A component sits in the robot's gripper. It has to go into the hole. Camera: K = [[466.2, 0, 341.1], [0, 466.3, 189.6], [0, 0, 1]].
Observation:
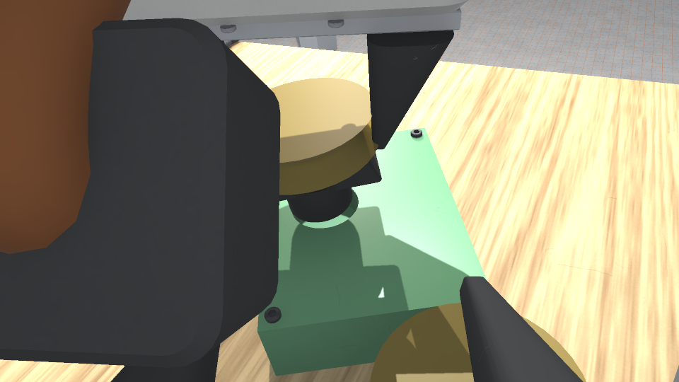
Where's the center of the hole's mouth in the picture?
(324,204)
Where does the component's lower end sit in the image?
(321,201)
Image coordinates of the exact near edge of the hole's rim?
(329,227)
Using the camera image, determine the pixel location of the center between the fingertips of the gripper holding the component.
(306,145)
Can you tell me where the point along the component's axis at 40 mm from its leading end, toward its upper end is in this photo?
(299,122)
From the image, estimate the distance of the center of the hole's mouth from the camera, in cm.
21.0 cm
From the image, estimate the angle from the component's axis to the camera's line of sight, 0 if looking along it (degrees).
50.1°
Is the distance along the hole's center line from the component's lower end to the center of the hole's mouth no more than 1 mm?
No
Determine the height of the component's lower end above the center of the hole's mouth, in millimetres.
6.7 mm
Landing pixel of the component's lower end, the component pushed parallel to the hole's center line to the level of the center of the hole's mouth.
(323,212)
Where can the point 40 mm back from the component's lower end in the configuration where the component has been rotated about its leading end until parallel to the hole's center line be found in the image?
(305,122)
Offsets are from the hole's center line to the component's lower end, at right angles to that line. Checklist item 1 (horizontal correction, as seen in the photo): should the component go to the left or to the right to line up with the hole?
Right
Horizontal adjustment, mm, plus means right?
1.2 mm
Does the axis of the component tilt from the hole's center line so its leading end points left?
No
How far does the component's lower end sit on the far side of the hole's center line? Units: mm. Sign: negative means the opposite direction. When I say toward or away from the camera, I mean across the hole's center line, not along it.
-5.2
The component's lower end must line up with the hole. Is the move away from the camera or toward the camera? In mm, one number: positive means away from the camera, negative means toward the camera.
5.2
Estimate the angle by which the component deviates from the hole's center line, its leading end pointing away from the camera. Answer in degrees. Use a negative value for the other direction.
-0.7
